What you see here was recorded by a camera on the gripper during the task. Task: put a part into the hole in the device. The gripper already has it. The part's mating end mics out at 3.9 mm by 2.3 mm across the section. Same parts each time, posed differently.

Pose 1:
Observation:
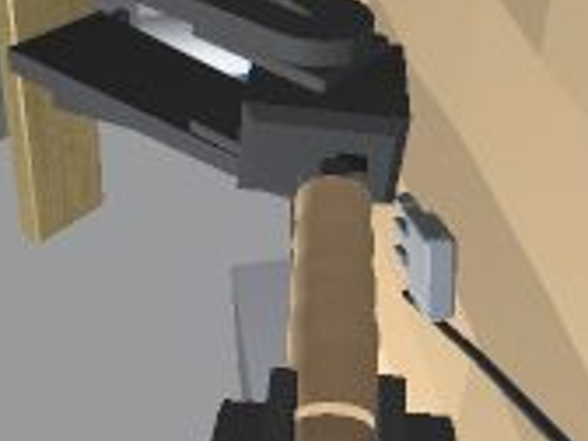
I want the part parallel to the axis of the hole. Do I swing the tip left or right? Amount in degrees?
Right, 1.2°

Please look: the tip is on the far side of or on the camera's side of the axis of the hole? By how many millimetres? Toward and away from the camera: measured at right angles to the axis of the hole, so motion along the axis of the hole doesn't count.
0 mm

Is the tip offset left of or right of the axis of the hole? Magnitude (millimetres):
Left, 2 mm
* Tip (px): (334, 162)
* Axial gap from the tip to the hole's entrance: 0 mm

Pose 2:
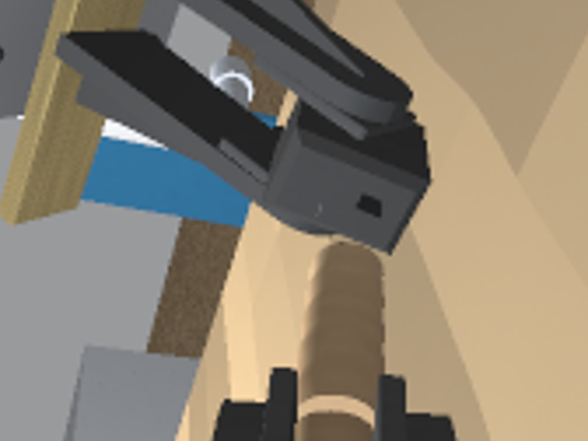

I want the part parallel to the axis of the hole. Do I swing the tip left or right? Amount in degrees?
Left, 0.3°

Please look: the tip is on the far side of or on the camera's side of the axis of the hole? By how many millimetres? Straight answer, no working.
Far side, 1 mm

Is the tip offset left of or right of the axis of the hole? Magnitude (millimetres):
Left, 3 mm
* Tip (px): (348, 246)
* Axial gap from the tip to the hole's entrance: 11 mm
